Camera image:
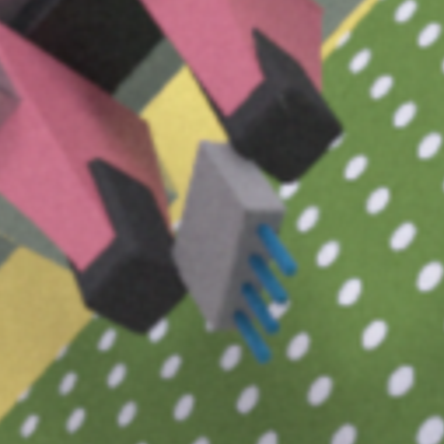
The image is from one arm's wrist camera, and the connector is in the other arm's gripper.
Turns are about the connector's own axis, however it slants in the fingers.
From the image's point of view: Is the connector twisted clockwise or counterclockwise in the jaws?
counterclockwise

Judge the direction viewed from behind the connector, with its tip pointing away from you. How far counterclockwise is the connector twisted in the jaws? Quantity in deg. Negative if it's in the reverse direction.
-30

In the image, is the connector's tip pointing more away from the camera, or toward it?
toward

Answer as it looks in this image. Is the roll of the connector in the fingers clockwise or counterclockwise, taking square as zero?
counterclockwise

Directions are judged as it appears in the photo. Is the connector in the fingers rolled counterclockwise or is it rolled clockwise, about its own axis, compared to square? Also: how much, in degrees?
counterclockwise, 30 degrees
